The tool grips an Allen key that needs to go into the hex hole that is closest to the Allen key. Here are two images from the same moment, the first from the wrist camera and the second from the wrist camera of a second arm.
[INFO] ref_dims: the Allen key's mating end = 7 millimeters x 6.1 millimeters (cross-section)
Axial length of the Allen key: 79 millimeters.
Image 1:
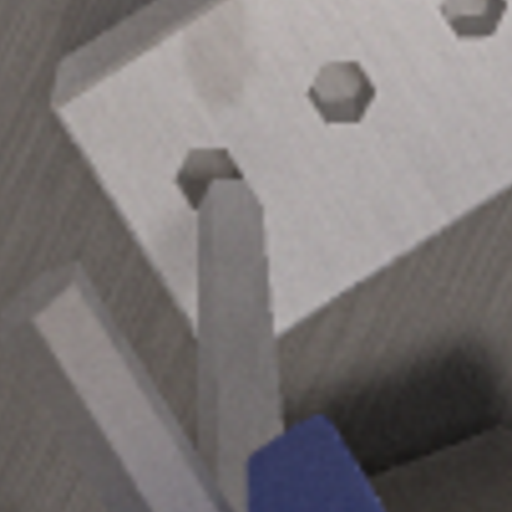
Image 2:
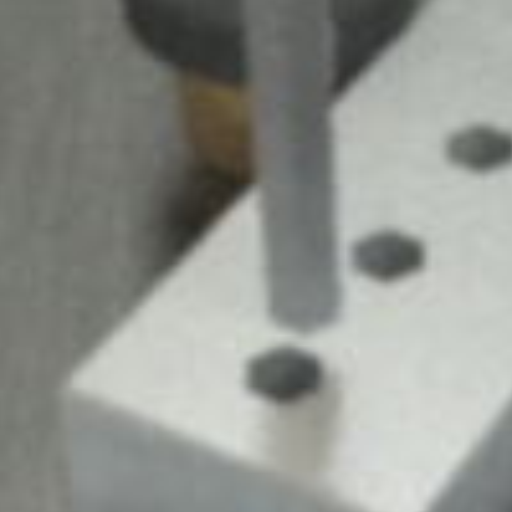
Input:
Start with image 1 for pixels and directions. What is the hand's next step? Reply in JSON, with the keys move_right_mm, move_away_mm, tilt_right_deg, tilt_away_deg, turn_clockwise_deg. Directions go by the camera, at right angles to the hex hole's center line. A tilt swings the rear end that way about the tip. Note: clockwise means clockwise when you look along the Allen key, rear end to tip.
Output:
{"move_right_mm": -2.2, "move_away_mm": -0.6, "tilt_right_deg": 0, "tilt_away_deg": 0, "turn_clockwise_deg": 0}
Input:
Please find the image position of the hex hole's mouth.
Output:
[209, 178]
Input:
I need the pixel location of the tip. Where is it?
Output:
[230, 206]
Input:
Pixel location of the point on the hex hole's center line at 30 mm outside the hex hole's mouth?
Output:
[211, 294]
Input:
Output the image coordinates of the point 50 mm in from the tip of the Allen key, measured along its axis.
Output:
[240, 442]
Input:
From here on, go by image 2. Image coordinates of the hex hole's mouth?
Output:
[283, 374]
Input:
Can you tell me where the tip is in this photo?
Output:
[305, 311]
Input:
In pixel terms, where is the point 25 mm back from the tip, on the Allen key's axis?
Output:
[290, 76]
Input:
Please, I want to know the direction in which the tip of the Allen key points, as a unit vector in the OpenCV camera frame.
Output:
[-0.02, 0.73, 0.69]
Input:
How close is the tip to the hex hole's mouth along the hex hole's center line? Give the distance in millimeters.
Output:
6.8 mm
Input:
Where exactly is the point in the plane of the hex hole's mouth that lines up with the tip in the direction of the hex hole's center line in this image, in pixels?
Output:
[309, 369]
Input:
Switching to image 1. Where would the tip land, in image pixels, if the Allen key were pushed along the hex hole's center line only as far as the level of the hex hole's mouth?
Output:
[228, 183]
